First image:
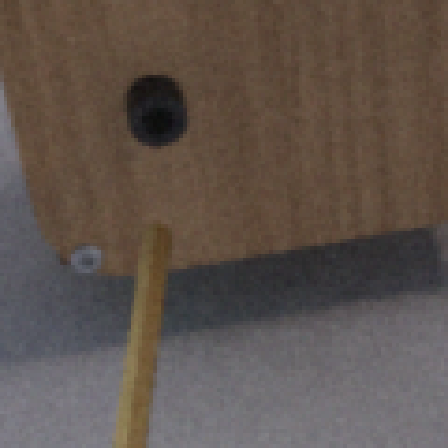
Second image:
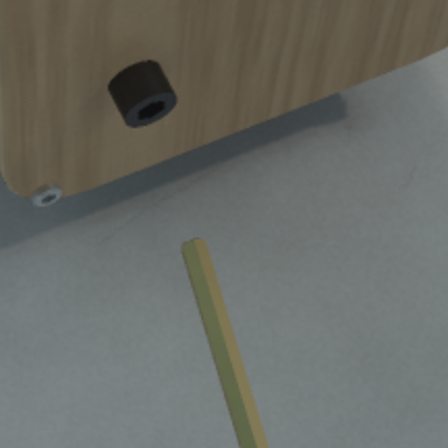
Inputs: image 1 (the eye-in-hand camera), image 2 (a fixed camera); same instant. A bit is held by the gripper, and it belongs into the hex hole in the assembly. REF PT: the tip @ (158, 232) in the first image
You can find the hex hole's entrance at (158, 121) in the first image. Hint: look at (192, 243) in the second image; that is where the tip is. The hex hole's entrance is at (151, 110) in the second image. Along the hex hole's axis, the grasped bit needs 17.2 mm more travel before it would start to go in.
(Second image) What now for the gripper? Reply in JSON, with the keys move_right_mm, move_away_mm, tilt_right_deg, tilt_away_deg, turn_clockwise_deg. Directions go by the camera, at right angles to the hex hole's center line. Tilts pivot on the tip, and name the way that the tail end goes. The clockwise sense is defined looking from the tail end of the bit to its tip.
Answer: {"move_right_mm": 3.2, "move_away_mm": -3.0, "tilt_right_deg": 10, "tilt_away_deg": 3, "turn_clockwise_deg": -1}
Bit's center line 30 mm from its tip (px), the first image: (134, 413)
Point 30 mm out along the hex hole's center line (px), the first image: (186, 272)
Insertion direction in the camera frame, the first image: [-0.20, -0.62, 0.76]
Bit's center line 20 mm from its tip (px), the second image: (237, 392)
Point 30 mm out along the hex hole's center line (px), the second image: (258, 312)
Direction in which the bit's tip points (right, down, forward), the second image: [-0.23, -0.84, 0.50]
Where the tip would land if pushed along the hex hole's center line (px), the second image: (133, 131)
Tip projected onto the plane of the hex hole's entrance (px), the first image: (144, 150)
